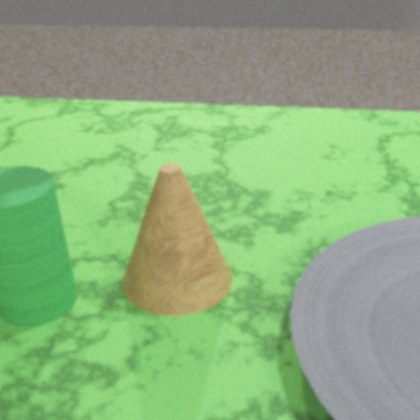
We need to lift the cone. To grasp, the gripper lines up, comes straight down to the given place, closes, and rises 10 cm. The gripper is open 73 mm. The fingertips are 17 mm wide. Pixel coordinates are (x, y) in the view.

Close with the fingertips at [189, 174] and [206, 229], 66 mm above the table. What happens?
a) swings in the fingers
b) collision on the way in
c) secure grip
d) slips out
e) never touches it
d
